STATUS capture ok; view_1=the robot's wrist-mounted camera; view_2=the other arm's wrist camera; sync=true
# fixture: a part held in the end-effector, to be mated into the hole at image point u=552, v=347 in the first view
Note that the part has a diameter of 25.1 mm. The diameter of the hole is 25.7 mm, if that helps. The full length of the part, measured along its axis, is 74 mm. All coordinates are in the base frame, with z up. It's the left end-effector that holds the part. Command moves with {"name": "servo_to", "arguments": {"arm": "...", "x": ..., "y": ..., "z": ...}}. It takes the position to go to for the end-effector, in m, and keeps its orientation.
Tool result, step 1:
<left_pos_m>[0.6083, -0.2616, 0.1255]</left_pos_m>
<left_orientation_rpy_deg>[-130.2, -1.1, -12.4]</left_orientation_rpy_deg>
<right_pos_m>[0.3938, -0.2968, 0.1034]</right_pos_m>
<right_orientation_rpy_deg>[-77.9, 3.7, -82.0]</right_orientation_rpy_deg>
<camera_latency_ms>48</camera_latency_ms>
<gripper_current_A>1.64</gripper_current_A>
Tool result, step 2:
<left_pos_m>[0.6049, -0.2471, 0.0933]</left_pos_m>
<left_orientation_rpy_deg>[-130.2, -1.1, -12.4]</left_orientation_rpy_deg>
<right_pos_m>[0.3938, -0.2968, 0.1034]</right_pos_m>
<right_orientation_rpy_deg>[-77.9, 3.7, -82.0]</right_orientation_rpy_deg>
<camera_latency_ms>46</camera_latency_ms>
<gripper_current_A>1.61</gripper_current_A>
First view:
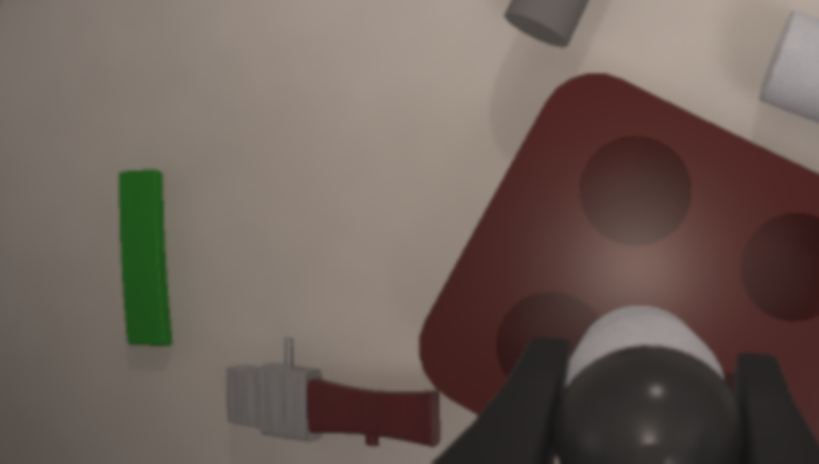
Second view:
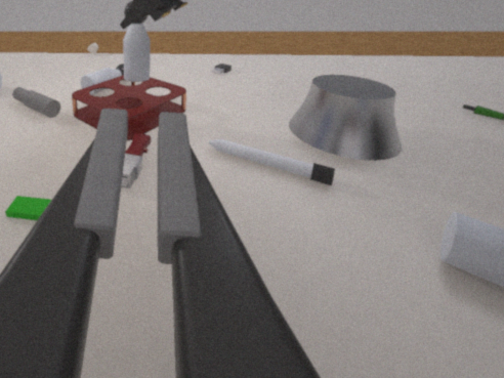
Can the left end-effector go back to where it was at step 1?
{"name": "servo_to", "arguments": {"arm": "left", "x": 0.6083, "y": -0.2616, "z": 0.1255}}

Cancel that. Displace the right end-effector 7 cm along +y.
{"name": "servo_to", "arguments": {"arm": "right", "x": 0.3938, "y": -0.2268, "z": 0.1034}}
